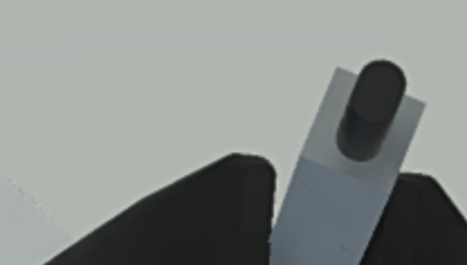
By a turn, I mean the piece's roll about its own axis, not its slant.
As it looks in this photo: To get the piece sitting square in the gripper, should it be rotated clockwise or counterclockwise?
Counterclockwise
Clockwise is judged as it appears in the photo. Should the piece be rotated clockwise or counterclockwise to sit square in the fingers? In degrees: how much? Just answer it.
Counterclockwise, 17°
